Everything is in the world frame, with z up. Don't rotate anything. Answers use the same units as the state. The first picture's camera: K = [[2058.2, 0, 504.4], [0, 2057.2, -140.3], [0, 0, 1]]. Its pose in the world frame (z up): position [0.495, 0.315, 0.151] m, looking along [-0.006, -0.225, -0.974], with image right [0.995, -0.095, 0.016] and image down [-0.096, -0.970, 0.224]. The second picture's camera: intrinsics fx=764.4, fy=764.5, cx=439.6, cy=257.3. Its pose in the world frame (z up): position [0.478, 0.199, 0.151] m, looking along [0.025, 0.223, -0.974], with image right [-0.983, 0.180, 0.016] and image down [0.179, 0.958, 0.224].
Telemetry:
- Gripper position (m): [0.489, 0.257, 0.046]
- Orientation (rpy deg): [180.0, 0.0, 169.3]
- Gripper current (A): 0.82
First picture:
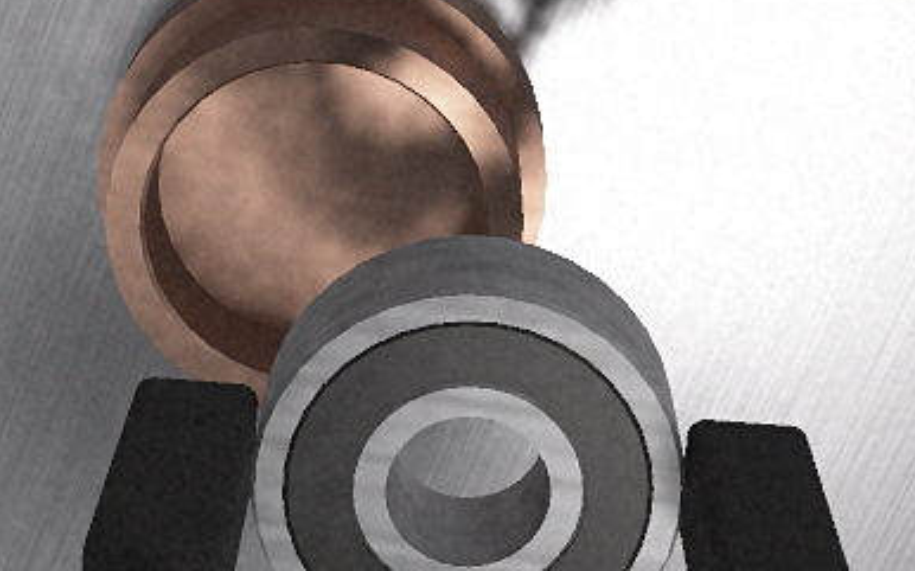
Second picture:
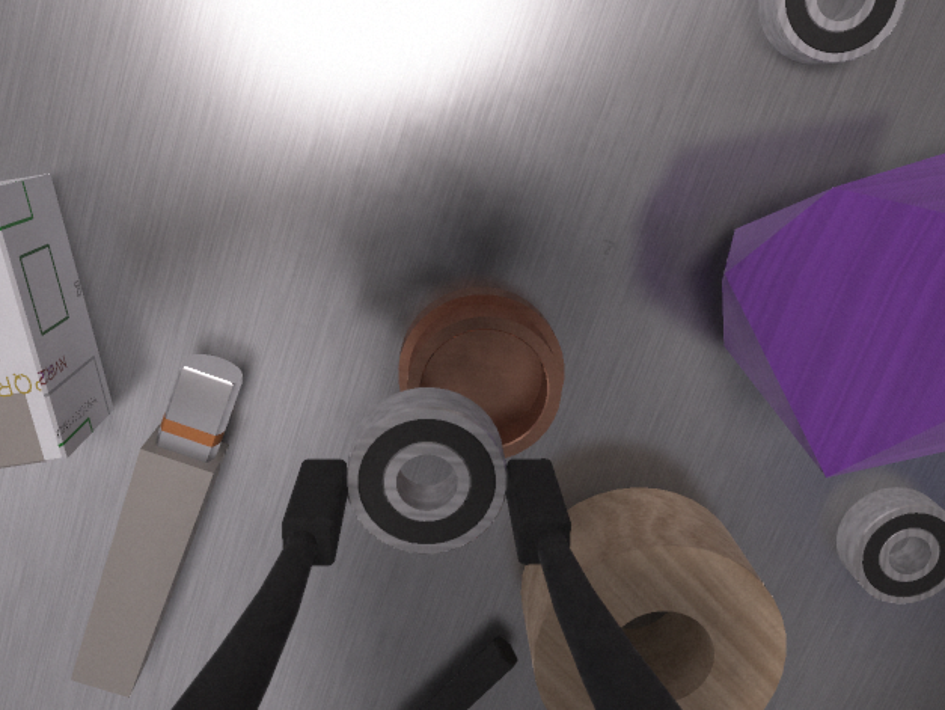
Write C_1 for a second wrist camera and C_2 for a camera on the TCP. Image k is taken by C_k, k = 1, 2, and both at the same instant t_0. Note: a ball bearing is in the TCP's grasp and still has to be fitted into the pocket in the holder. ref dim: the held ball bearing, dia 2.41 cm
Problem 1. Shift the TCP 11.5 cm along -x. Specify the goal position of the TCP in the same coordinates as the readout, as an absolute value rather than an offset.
[0.374, 0.257, 0.046]
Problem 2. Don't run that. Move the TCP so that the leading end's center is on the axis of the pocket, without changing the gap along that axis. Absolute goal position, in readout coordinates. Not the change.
[0.478, 0.259, 0.046]
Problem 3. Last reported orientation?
[180.0, 0.0, 169.3]
